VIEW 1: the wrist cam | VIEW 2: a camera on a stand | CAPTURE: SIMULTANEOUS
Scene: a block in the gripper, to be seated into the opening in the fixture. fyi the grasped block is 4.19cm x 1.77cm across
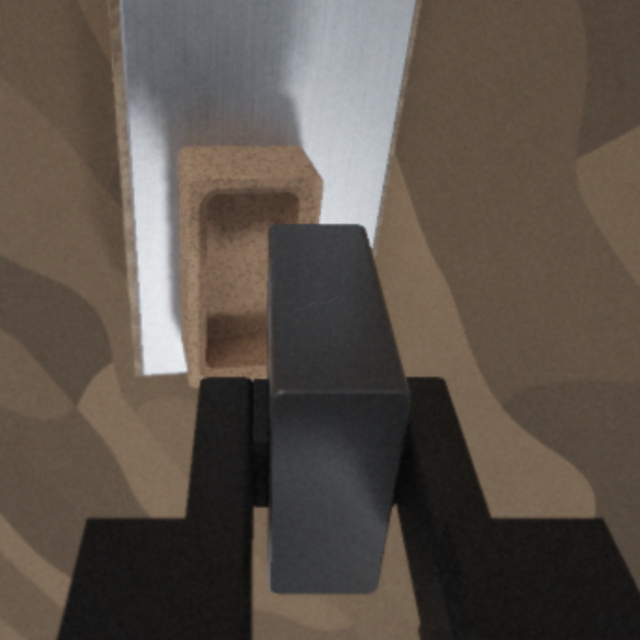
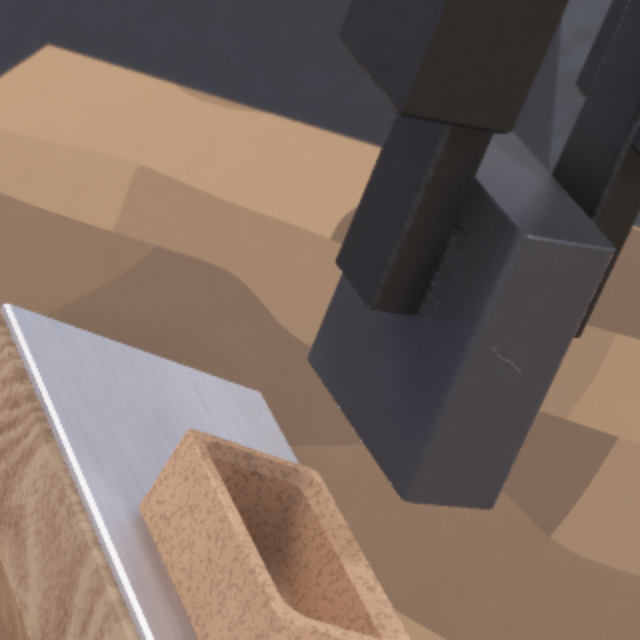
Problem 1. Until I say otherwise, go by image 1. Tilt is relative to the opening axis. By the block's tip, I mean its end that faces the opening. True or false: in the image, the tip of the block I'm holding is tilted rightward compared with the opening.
True

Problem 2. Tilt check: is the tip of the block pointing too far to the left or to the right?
right

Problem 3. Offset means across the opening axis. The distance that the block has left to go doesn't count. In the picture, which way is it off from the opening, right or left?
right

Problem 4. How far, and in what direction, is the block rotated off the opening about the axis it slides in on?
3 degrees counterclockwise

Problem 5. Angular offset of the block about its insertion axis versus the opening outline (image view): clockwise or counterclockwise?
counterclockwise

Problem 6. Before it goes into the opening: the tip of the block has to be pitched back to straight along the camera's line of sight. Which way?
Toward the lens

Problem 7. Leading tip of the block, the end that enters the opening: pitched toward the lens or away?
Away

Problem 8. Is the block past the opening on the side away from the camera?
No
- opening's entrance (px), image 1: (251, 292)
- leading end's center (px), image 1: (311, 324)
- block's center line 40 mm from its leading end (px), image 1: (326, 466)
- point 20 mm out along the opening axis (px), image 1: (269, 343)
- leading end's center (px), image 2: (397, 432)
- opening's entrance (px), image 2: (300, 538)
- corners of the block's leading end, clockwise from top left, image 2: (303, 356), (392, 367), (496, 511), (402, 503)
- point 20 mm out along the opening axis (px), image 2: (364, 443)
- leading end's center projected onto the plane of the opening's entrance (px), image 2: (329, 533)
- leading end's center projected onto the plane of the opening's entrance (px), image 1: (287, 270)

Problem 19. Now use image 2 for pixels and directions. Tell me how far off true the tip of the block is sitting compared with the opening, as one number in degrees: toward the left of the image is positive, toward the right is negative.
-9°
